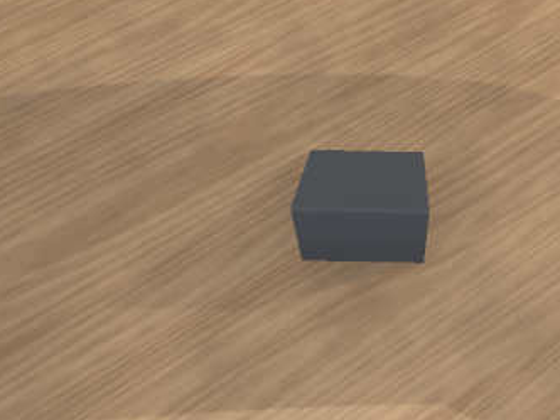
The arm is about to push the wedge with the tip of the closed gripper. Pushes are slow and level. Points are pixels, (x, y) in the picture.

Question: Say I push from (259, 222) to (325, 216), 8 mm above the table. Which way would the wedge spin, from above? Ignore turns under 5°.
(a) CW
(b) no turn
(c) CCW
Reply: b
